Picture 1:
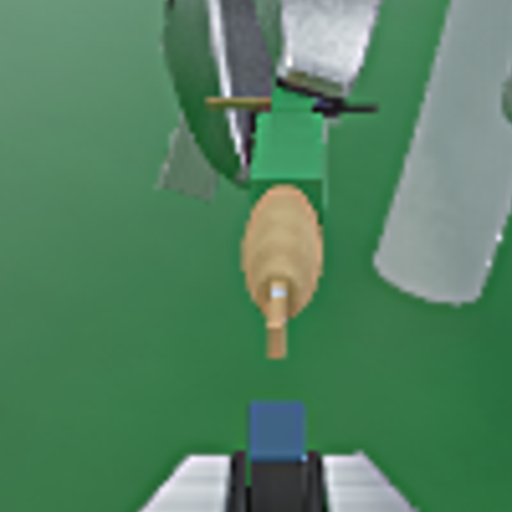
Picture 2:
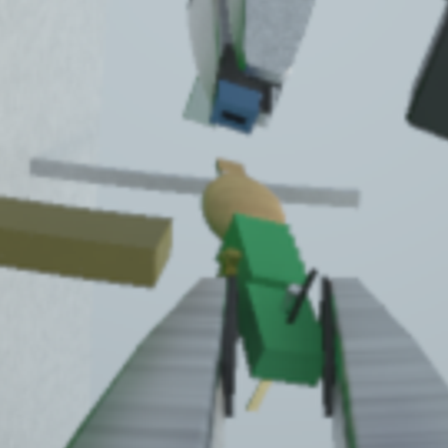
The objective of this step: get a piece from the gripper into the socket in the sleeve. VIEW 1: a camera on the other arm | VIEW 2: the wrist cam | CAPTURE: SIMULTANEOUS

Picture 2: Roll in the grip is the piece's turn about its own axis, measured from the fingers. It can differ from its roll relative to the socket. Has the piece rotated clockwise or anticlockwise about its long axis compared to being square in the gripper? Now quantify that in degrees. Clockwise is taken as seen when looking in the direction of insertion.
Unclear from this view: probably between 28.0° clockwise and 3.0° anticlockwise. A closer look or another angle would help.
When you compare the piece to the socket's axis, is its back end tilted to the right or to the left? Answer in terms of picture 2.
right
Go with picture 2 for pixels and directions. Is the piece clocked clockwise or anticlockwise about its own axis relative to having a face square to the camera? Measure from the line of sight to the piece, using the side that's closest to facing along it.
clockwise
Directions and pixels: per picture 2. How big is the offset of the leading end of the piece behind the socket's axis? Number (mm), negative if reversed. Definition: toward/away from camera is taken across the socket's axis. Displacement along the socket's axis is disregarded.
0.1
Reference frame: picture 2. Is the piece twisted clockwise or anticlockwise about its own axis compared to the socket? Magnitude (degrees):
Hard to tell from this view: somewhere between 17.0° clockwise and 14.0° anticlockwise. A closer look or another angle would help.
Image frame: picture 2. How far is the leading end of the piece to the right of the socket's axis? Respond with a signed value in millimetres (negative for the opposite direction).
-0.1
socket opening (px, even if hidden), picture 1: [276, 437]
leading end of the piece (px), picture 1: [275, 343]
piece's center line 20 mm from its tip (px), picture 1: [286, 207]
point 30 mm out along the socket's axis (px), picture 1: [275, 257]
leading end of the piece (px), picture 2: [228, 163]
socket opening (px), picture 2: [233, 117]
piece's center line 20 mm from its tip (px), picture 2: [252, 243]
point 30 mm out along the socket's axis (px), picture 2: [223, 224]
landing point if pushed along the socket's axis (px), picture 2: [233, 118]
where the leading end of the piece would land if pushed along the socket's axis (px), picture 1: [275, 438]
